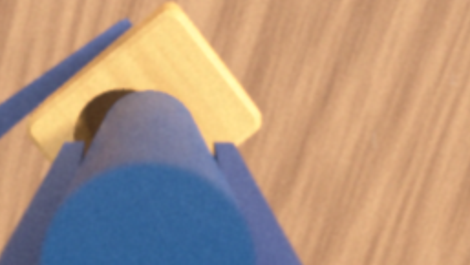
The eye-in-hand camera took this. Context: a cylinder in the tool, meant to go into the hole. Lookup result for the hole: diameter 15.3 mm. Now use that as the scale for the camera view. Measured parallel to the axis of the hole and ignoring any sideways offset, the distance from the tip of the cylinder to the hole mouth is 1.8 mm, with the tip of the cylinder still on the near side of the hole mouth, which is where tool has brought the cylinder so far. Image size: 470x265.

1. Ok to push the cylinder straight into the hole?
Not yet. Tilt the cylinder's tail end 3° down in the image, pivoting on its leading end. Shift the cylinder 4.1 mm left. Then push it straight in.
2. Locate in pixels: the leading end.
(149, 138)
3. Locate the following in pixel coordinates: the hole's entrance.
(122, 137)
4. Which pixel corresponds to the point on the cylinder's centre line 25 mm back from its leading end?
(149, 160)
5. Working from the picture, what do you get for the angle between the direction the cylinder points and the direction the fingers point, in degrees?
14
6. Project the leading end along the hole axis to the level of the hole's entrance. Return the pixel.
(149, 136)
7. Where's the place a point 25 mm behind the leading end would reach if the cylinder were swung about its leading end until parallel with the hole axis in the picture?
(147, 172)
